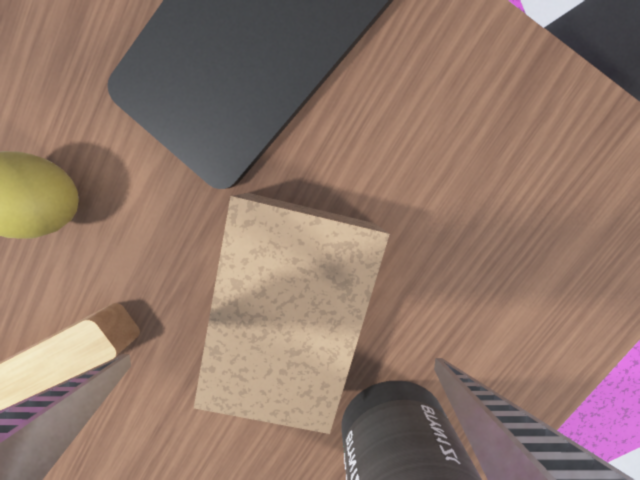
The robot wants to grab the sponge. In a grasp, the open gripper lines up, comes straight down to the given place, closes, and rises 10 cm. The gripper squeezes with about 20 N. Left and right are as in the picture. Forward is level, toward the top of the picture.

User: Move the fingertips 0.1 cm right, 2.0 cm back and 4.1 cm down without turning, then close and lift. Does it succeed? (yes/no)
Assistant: yes
